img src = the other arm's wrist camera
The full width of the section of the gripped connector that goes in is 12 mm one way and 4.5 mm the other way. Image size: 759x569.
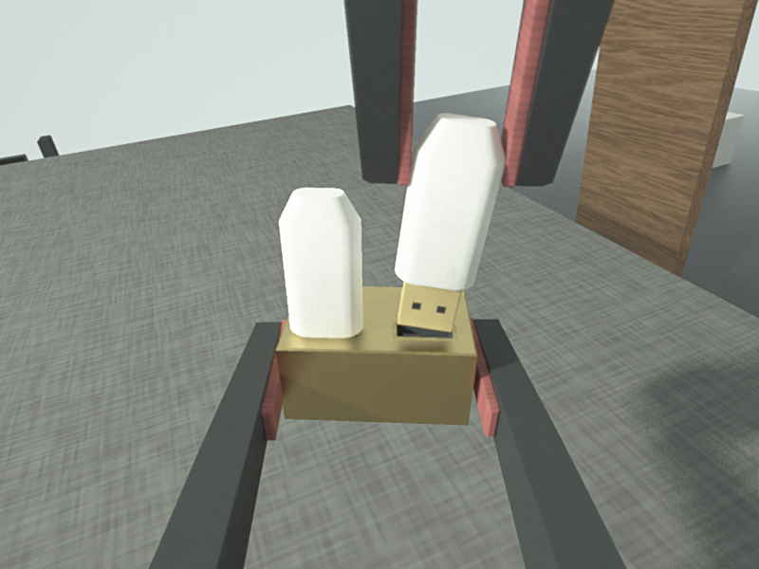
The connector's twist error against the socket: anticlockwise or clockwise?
The twist error is clockwise.
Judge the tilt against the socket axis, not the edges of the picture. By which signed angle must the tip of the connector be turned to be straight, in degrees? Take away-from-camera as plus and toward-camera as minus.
-2°
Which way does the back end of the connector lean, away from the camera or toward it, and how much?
Toward the camera, 2 degrees.
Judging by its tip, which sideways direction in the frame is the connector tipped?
Left
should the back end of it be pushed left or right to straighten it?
left
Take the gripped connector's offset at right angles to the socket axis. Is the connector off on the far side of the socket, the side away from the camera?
No
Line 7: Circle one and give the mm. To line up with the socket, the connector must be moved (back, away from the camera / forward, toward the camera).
Back, away from the camera, 1.9 mm
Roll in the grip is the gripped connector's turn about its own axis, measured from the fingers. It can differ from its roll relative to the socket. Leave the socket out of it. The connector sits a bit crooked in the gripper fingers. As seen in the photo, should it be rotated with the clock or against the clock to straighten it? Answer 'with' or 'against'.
against
